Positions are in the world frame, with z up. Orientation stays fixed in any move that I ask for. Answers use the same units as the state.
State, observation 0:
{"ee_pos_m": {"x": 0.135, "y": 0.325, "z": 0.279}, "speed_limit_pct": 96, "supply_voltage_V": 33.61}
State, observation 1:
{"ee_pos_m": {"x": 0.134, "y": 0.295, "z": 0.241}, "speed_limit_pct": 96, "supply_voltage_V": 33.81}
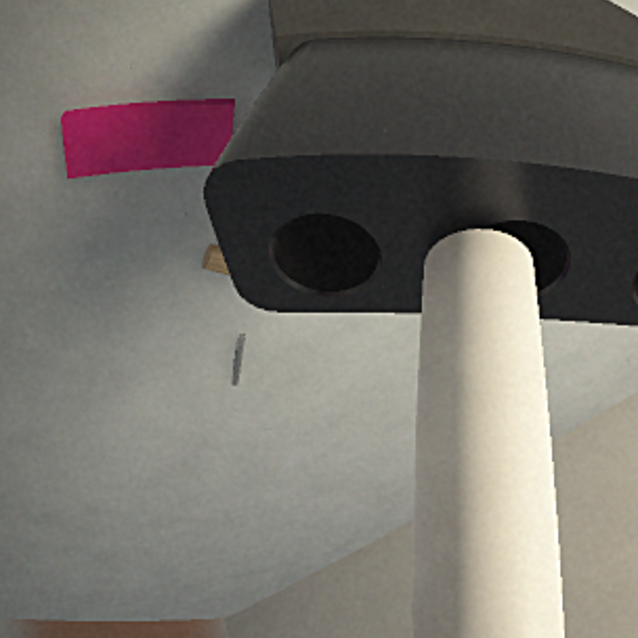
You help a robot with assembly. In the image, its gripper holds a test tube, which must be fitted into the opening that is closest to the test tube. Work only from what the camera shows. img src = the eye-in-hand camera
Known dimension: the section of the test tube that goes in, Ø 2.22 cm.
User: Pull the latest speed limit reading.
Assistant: 96%

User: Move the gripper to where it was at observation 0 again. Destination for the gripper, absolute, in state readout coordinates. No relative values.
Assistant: {"x": 0.135, "y": 0.325, "z": 0.279}
